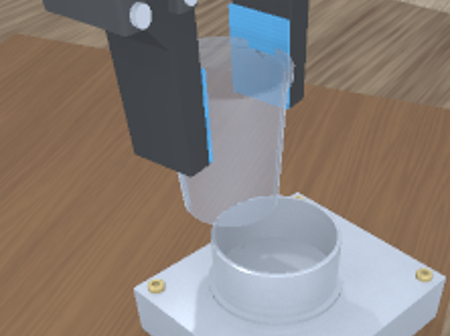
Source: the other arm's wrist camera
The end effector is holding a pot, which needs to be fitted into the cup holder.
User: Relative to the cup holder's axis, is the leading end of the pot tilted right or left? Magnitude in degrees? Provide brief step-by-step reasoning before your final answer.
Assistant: Leading end at [231, 198]
30 mm back along its center line: [225, 105]
If it were straight, that would be at [226, 106]
The difference has a component of 1.0 px left
At about 3.58 px/mm, that's 1.0 / 3.58 = 0.3 mm
Its tail end leans asin(0.3 / 30) = 1° that way, so its leading end points right
So: Right, 1°

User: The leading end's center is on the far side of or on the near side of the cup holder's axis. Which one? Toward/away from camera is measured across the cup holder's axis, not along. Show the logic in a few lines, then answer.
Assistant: Leading end at [231, 198], cup holder at [276, 232]
Gap along the axis ≈ 6.9 mm
Pushed straight in, it lands at [232, 217]
Its miss has a component of 16.1 px to the far side
Scale that way ≈ 1.9 px/mm
Offset = 16.1 / 1.9 = 8.5 mm
So: Far side

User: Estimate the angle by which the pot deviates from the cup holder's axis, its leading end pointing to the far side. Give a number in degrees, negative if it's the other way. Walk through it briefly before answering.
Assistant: Leading end at [231, 198]
30 mm back along its center line: [225, 105]
If it were straight, that would be at [226, 106]
The difference has a component of 0.7 px to the far side
At about 1.77 px/mm, that's 0.7 / 1.77 = 0.4 mm
Its tail end leans asin(0.4 / 30) = 1° that way, so its leading end points to the near side
So: -1

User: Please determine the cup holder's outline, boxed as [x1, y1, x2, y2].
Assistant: [214, 197, 337, 272]

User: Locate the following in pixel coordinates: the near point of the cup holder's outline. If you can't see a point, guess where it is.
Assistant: [278, 273]

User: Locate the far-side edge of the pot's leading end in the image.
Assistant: [231, 173]

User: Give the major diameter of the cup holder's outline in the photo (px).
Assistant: 123 px

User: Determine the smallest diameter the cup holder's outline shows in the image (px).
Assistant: 75 px

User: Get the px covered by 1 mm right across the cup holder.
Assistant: 3.2

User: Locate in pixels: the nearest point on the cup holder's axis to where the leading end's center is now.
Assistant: [276, 214]

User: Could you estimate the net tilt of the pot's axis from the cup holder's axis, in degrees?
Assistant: 1°
